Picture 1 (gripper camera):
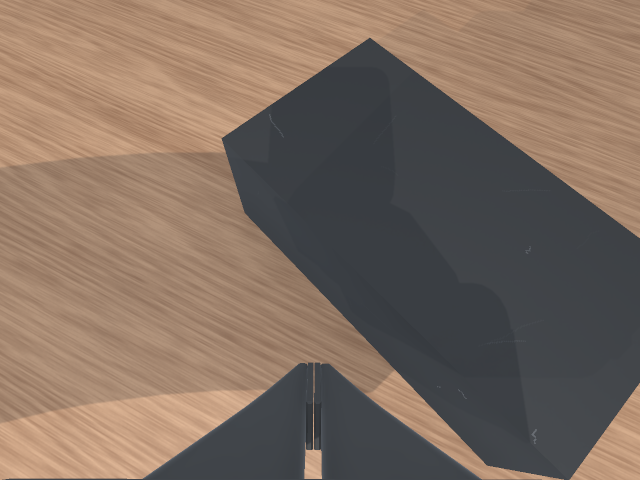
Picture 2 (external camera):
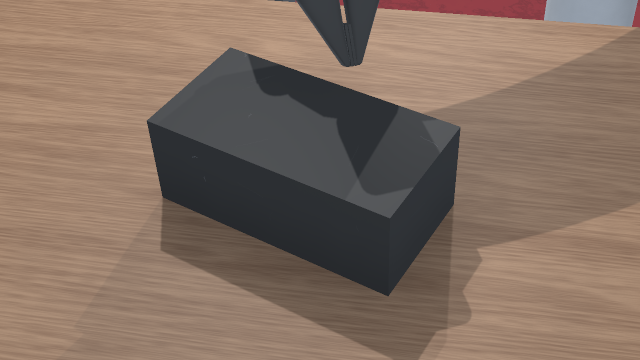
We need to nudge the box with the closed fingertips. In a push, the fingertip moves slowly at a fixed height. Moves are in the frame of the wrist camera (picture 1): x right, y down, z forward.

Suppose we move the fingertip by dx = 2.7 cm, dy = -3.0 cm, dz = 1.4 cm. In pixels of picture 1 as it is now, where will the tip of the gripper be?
(410, 258)

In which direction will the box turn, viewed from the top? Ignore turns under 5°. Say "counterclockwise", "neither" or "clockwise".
neither

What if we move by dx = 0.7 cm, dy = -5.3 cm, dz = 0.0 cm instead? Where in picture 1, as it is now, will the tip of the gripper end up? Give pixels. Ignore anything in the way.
(340, 169)

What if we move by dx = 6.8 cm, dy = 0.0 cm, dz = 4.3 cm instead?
(507, 341)

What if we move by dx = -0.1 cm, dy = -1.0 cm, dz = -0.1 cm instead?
(308, 341)

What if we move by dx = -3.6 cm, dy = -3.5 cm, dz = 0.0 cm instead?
(172, 244)
